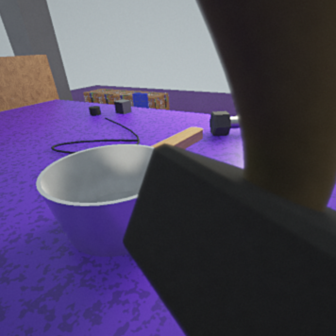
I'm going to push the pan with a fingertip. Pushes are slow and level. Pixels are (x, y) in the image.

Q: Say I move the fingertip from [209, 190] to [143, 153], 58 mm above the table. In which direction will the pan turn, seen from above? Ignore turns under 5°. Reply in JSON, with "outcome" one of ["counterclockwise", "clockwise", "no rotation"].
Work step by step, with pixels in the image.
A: In the image, it goes mostly left.
The center of mass is at [122, 197]. Projected to the push's height, it's at [116, 169].
The push's line passes above the center of mass.
Pushing left, above the center of mass, turns it counterclockwise.
Answer: {"outcome": "counterclockwise"}
